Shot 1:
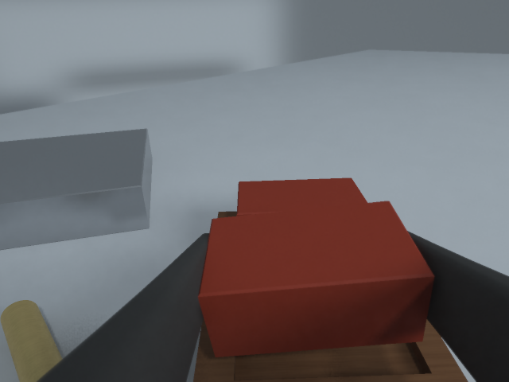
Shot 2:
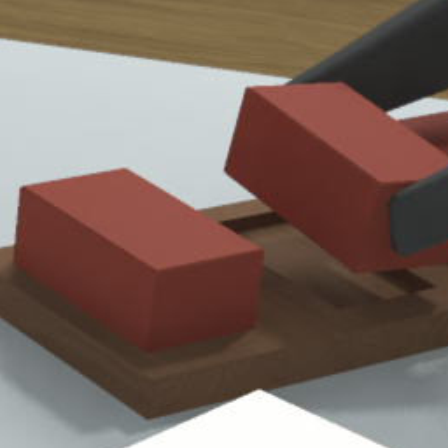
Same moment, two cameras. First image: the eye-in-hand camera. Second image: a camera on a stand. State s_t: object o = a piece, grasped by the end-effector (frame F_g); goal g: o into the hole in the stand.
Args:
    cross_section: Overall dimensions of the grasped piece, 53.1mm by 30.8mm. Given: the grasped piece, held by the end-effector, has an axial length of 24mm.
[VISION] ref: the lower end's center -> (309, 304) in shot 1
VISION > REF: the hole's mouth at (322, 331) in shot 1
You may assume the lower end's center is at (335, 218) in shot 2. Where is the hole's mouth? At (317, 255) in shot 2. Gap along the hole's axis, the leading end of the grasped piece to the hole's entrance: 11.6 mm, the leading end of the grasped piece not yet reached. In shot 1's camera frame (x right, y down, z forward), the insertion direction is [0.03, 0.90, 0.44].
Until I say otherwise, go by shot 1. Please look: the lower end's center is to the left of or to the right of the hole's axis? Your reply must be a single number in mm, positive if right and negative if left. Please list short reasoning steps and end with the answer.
Lower end at (309, 304), hole at (322, 331)
Gap along the axis ≈ 11.6 mm
Pushed straight in, it lands at (307, 332)
Its miss has a component of 14.0 px left
Scale that way ≈ 3.3 px/mm
Offset = 14.0 / 3.3 = 4.2 mm
So: -4.2
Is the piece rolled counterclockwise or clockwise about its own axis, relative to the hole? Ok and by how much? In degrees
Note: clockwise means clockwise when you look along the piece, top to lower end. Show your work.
Across its lower end, its midline runs from (222, 311) to (399, 296)
Matched to the hole, that would run from (222, 313) to (398, 294)
So it's rolled about 2° clockwise
So: Clockwise, 2 degrees
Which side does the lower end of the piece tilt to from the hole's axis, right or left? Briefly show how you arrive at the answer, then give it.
Lower end at (309, 304)
20 mm back along its center line: (305, 252)
If it were straight, that would be at (312, 247)
The difference has a component of 5.7 px left
At about 3.78 px/mm, that's 5.7 / 3.78 = 1.5 mm
Its top leans asin(1.5 / 20) = 4° that way, so its lower end points right
So: Right
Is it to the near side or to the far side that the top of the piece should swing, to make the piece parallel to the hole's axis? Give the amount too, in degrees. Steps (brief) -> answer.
Lower end at (309, 304)
20 mm back along its center line: (305, 252)
If it were straight, that would be at (312, 247)
The difference has a component of 4.5 px to the near side
At about 2.17 px/mm, that's 4.5 / 2.17 = 2.1 mm
Its top leans asin(2.1 / 20) = 6° that way, so its lower end points to the far side
So: Far side, 6 degrees
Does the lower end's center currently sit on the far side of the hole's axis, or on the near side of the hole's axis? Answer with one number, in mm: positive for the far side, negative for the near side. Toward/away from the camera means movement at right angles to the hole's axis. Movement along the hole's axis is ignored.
-1.2
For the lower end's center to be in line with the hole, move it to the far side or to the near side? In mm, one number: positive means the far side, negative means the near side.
1.2
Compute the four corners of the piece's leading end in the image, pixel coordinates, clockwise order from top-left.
(225, 275), (383, 261), (419, 341), (217, 356)
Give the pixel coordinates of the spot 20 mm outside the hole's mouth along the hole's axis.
(325, 280)
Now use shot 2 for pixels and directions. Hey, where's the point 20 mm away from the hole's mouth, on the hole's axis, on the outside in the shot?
(327, 180)
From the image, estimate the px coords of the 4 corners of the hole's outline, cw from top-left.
(199, 225), (296, 206), (437, 287), (338, 309)
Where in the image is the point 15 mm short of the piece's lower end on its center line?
(351, 162)
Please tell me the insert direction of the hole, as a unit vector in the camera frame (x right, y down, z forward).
[-0.11, 0.92, 0.37]
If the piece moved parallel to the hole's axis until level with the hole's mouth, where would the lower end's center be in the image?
(329, 262)
